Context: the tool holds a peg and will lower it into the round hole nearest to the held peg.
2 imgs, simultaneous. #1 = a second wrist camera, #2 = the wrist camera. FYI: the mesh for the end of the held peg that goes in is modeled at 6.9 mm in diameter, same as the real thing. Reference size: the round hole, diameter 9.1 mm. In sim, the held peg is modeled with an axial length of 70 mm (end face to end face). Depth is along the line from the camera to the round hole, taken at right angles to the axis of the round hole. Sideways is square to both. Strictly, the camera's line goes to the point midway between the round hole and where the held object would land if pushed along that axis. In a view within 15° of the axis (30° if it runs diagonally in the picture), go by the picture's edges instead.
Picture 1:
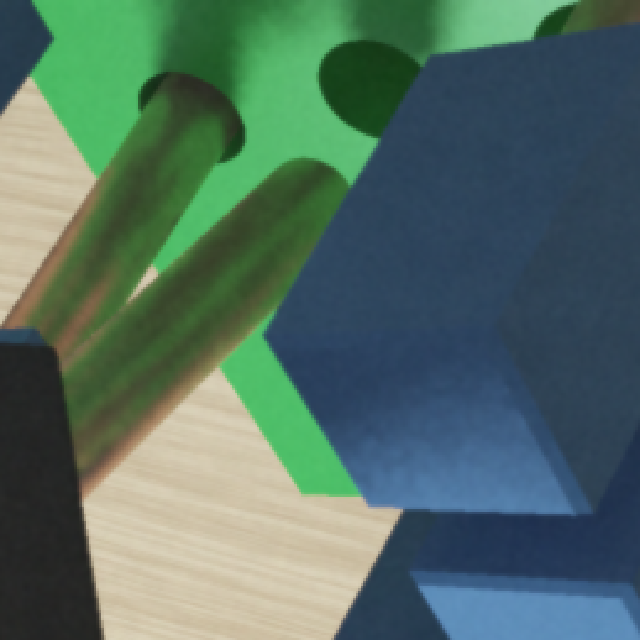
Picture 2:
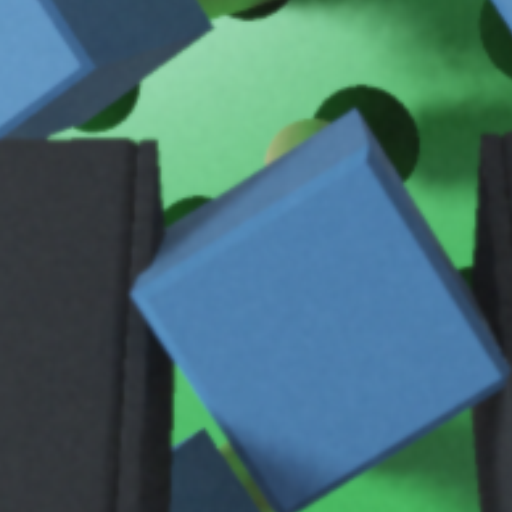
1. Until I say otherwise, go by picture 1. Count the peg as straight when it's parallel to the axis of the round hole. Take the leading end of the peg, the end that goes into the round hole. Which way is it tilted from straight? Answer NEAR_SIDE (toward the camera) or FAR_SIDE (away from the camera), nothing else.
FAR_SIDE
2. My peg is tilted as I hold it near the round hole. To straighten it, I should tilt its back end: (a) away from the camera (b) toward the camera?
a
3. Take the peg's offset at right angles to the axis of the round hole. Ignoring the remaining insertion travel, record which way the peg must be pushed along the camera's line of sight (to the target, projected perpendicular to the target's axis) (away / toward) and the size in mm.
Toward, 0.9 mm
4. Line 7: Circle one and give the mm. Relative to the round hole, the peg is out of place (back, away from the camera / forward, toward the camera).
Back, away from the camera, 0.9 mm
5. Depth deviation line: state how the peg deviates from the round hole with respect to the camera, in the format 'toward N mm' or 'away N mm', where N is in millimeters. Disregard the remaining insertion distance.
away 0.9 mm
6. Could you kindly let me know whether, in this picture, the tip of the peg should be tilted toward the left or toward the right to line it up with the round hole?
The tip should be tilted toward the left.
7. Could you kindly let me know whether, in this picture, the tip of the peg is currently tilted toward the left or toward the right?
The tip is tilted toward the right.
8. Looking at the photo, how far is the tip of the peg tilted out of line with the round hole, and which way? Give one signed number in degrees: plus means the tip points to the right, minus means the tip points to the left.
9°
